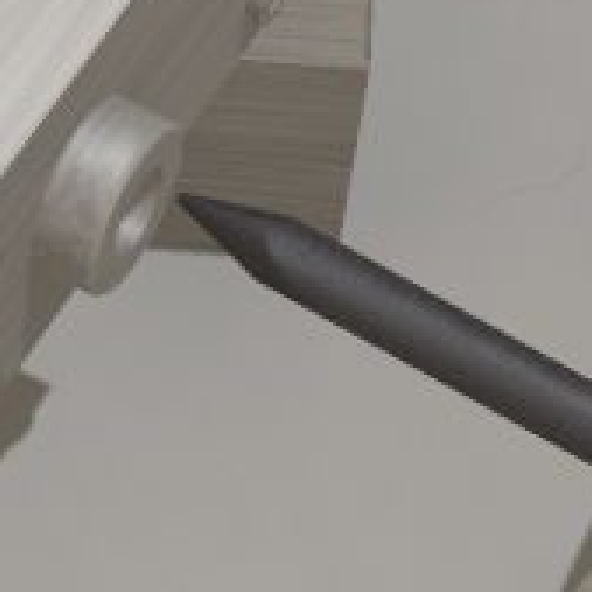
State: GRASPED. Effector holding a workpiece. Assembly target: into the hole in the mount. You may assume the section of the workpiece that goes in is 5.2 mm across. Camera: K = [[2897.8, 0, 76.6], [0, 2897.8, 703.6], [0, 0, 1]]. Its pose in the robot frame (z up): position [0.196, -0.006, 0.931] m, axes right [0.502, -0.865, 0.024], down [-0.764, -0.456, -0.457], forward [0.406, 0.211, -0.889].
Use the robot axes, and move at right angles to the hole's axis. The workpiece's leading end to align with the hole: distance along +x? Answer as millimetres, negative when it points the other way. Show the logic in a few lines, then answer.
Move toward the bottom of the picture ≈ 2.2 mm, along [-0.83, 0.00, -0.56]
Move to the far side ≈ 1.3 mm, along [0.56, 0.00, -0.83]
x: 2.2 × -0.83 + 1.3 × 0.56 = -1.1 mm
=> -1.1
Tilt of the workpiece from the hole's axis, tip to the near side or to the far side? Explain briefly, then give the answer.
Tip at [179, 196]
20 mm back along its center line: [426, 332]
If it were straight, that would be at [431, 317]
The difference has a component of 3.8 px to the far side
At about 2.34 px/mm, that's 3.8 / 2.34 = 1.6 mm
Its tail end leans asin(1.6 / 20) = 5° that way, so its tip points to the near side
=> Near side
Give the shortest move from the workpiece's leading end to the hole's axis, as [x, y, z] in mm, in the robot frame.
[-1.1, 0.0, -2.3]
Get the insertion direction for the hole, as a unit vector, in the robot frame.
[0.00, 1.00, 0.00]
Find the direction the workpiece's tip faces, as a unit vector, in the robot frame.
[0.00, 1.00, 0.10]
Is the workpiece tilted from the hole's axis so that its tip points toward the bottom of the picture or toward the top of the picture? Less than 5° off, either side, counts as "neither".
neither
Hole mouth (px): [138, 212]
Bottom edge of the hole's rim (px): [117, 256]
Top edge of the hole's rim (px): [159, 167]
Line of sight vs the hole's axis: 75°
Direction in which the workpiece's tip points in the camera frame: [-0.86, -0.50, 0.12]
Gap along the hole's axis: 2.6 mm
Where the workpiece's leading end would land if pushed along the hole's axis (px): [147, 181]
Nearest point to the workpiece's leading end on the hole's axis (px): [170, 227]
